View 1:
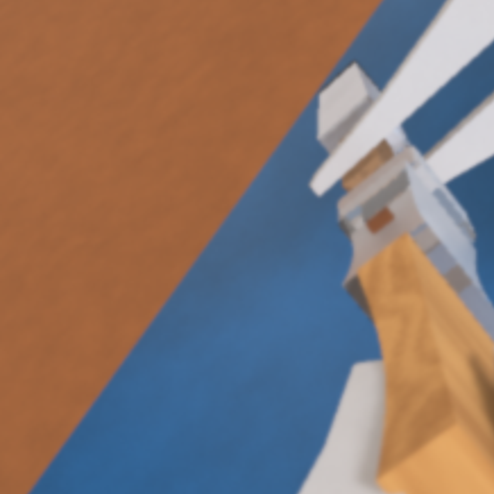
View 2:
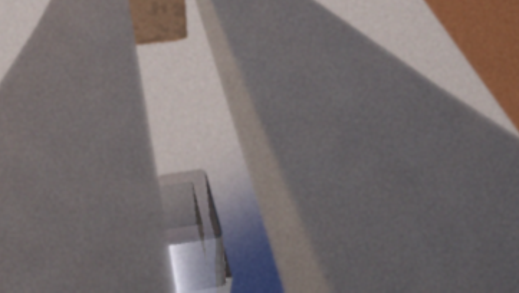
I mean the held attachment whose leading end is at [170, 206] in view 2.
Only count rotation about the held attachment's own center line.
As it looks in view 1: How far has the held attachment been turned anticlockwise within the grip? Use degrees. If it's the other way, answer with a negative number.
31
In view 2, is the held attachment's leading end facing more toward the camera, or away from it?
toward
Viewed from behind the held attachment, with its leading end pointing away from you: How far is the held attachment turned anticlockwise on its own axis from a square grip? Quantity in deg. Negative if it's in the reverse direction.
31
